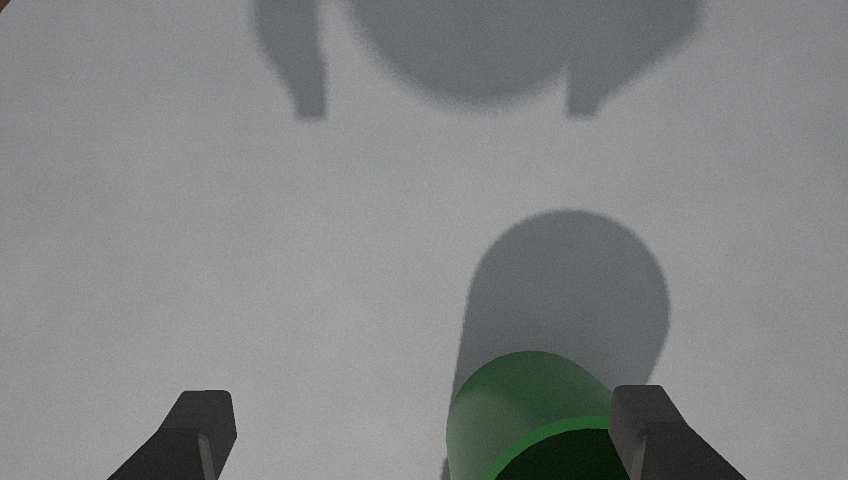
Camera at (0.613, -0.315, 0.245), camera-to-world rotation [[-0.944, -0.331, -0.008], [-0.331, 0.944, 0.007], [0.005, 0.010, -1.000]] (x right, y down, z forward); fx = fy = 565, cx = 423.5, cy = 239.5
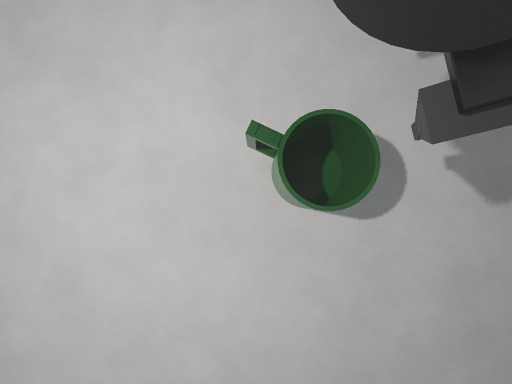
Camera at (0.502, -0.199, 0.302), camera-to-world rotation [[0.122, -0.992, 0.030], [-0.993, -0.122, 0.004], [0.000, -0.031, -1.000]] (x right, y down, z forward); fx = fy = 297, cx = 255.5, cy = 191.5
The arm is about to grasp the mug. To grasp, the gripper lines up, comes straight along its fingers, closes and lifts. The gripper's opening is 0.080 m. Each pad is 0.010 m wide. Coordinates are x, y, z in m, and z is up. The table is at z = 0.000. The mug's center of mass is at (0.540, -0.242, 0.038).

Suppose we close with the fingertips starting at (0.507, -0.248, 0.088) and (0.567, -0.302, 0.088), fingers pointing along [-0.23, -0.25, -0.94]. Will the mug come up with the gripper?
No.
